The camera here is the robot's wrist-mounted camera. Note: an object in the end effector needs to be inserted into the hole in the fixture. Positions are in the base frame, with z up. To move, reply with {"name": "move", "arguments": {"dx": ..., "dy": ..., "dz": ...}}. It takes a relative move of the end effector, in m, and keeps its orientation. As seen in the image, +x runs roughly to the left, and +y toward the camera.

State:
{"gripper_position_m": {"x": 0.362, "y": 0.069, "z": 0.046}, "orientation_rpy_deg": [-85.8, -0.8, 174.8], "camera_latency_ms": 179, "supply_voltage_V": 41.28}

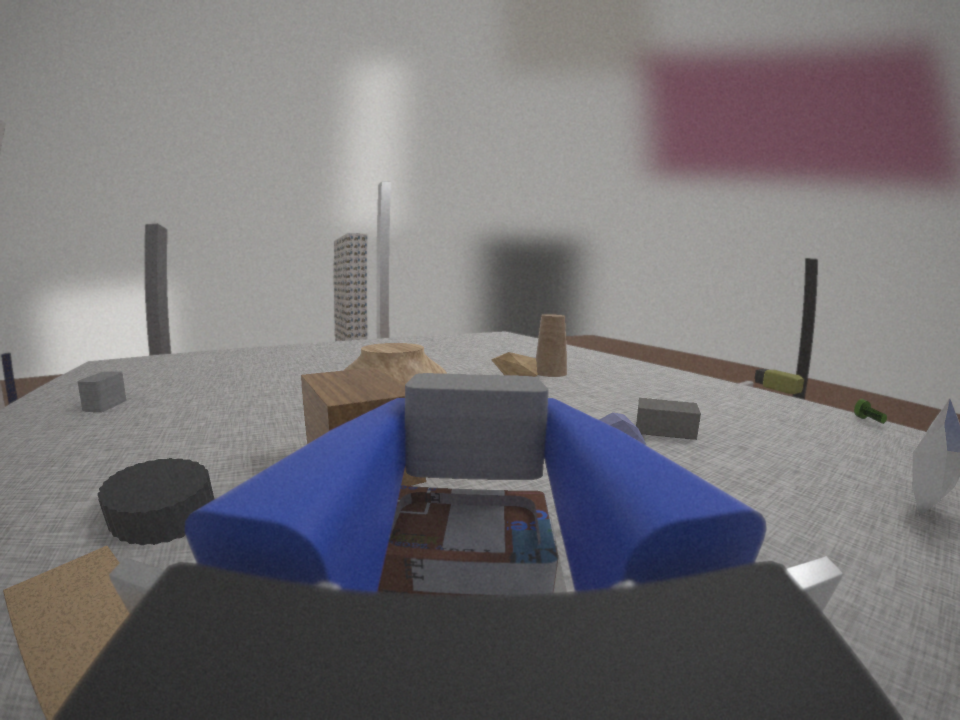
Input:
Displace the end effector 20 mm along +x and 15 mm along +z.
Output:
{"name": "move", "arguments": {"dx": 0.020, "dy": 0.000, "dz": 0.015}}
